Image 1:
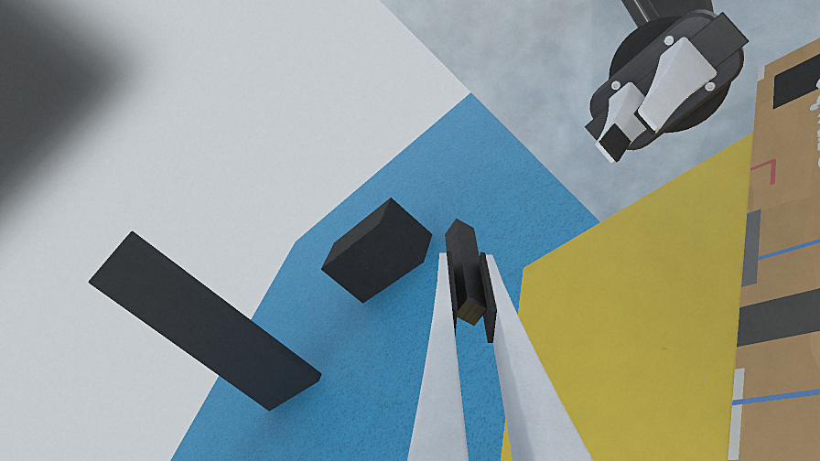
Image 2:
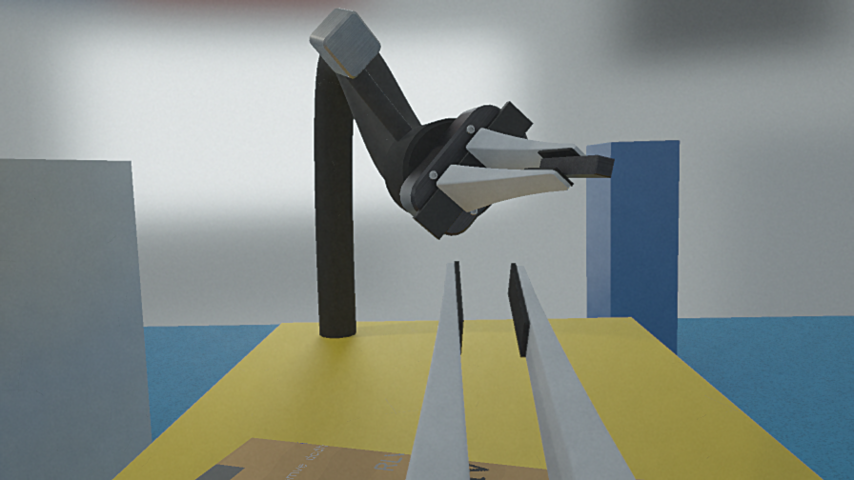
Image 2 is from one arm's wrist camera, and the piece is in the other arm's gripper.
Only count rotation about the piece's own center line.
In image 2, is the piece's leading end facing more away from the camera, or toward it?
Toward

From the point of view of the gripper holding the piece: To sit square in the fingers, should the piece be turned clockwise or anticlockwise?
Anticlockwise

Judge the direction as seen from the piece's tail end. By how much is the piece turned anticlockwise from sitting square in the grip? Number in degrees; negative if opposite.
-29

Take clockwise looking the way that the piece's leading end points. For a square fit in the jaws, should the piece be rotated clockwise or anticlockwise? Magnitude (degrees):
29° anticlockwise

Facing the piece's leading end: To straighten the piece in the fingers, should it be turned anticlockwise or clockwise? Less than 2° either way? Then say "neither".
Clockwise
